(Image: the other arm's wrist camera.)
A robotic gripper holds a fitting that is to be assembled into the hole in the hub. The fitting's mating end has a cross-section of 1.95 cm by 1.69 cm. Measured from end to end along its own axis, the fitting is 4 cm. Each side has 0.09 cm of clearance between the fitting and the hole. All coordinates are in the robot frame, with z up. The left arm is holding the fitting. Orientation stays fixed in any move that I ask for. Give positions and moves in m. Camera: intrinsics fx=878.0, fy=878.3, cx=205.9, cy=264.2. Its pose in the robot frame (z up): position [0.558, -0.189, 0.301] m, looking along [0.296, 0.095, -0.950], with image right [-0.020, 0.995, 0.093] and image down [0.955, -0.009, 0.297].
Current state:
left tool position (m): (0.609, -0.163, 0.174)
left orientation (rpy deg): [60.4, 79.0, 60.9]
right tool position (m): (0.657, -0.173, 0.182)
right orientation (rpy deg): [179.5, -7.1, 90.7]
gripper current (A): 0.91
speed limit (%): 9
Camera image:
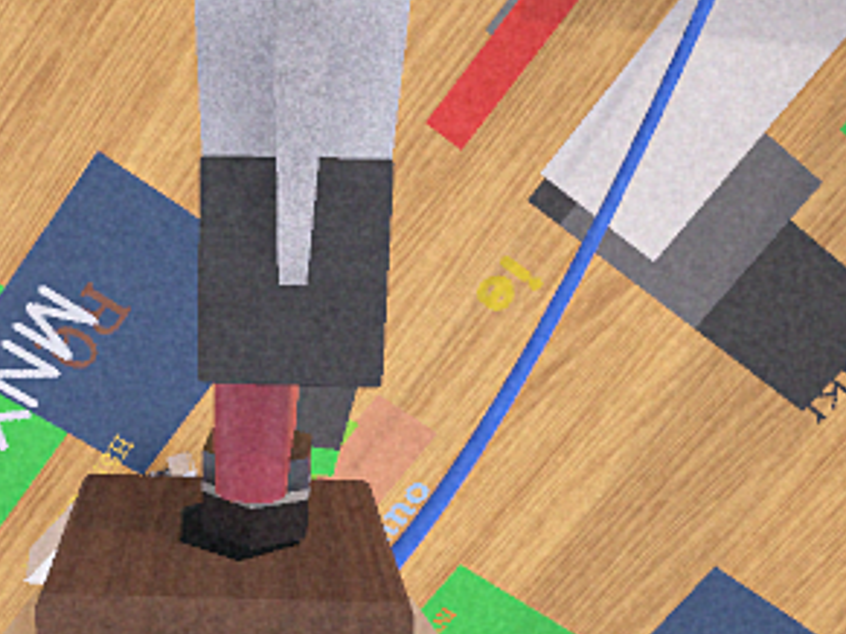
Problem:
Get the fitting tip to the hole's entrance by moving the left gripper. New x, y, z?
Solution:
(0.610, -0.166, 0.173)
